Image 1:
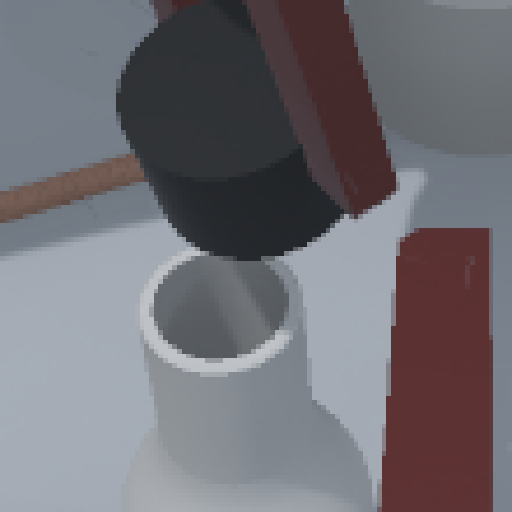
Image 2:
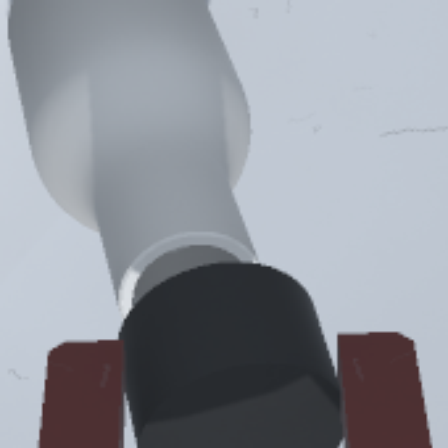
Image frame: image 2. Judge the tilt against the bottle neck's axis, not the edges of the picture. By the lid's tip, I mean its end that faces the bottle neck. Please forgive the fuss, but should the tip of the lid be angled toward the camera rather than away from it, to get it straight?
No
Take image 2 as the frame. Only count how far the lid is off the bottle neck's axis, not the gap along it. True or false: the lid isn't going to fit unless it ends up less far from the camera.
False
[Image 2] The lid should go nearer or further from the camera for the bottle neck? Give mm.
Further, 6.1 mm.
